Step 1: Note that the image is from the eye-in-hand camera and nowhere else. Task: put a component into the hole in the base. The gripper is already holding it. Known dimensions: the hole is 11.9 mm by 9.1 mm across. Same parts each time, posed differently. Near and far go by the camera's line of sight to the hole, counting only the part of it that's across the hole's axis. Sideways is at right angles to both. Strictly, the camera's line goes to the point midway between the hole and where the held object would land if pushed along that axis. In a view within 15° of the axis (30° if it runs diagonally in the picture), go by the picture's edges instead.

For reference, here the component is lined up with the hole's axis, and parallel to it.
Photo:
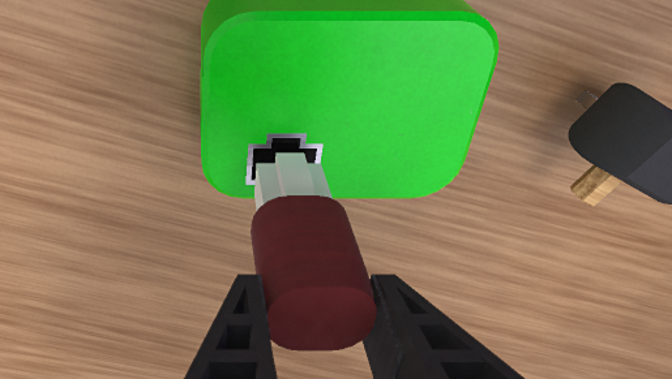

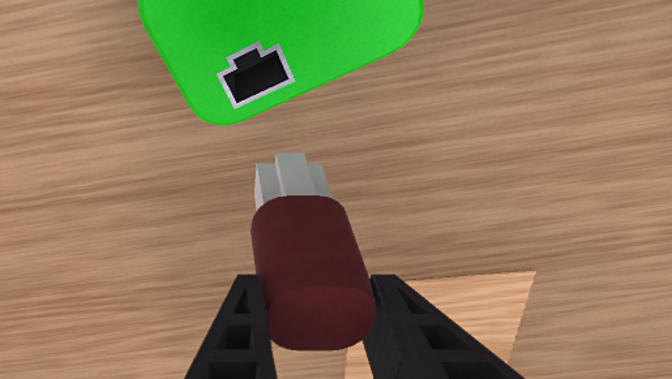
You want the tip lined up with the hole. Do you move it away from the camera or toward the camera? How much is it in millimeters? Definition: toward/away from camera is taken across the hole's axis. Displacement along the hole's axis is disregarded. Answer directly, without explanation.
Toward, 9.6 mm

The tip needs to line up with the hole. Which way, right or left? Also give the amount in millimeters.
Left, 2.4 mm

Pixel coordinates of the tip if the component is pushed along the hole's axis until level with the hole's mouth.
(274, 116)

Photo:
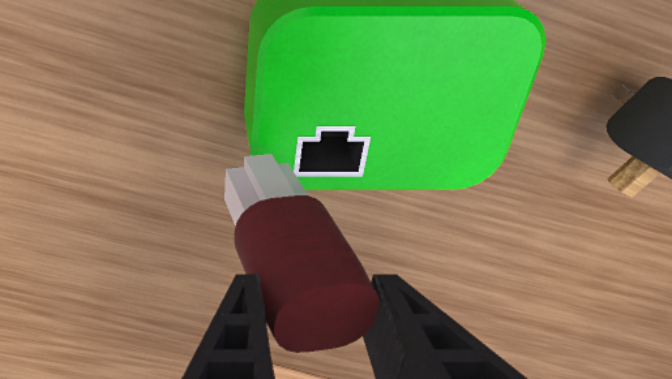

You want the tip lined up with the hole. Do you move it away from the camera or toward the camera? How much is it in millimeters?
Away, 5.1 mm

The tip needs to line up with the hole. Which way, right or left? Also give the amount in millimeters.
Right, 14.7 mm

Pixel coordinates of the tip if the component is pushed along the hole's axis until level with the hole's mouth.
(251, 156)

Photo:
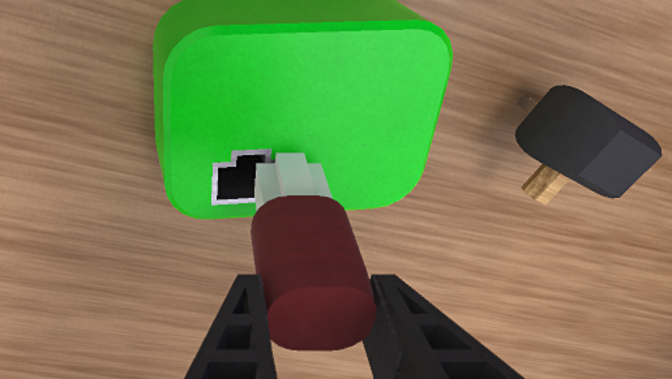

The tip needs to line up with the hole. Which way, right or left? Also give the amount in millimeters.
Left, 6.5 mm

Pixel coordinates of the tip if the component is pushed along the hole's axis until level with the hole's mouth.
(285, 175)

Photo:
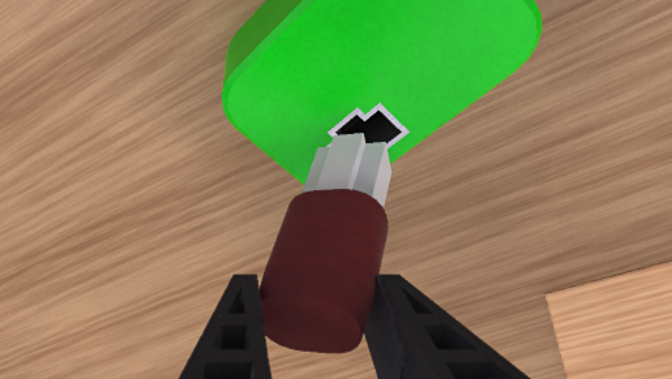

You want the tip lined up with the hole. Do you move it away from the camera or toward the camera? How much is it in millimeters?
Away, 4.8 mm

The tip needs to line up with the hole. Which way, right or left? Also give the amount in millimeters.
Right, 2.5 mm

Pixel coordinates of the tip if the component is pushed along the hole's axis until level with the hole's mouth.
(347, 123)

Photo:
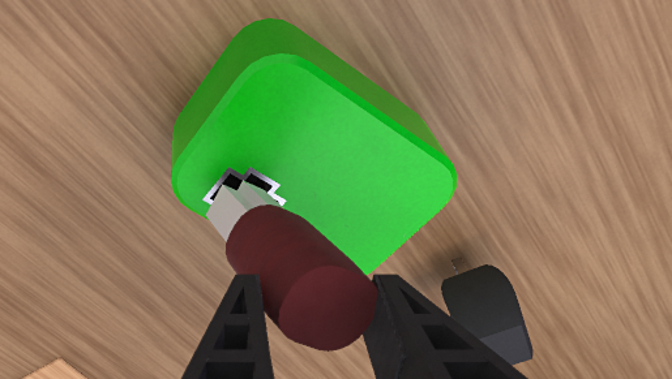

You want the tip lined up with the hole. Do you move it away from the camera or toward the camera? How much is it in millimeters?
Away, 1.1 mm

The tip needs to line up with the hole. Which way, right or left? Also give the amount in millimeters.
Right, 1.3 mm

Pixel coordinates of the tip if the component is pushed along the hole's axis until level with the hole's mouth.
(237, 196)

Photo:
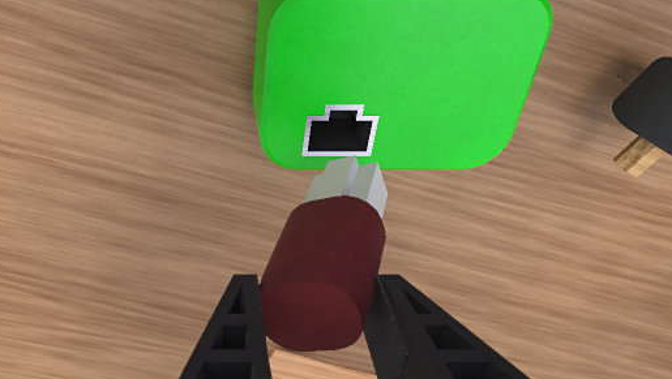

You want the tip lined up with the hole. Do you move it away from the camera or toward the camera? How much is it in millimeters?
Toward, 1.7 mm

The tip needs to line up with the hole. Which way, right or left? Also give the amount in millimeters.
Right, 1.3 mm

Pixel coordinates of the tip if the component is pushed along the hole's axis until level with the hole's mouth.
(336, 145)

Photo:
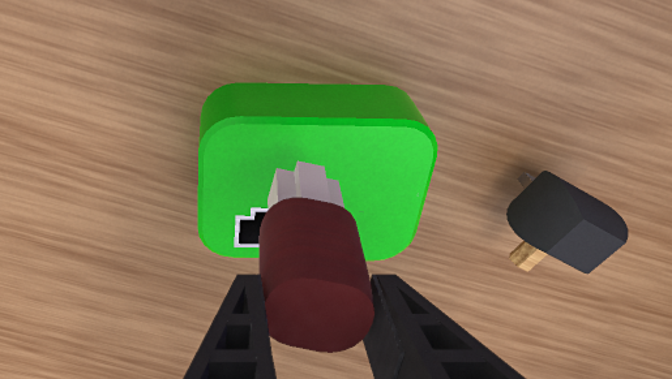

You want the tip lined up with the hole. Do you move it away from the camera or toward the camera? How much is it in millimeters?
Away, 20.7 mm

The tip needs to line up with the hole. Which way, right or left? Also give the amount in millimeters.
Left, 8.9 mm

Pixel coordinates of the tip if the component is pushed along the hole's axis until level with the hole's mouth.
(293, 146)
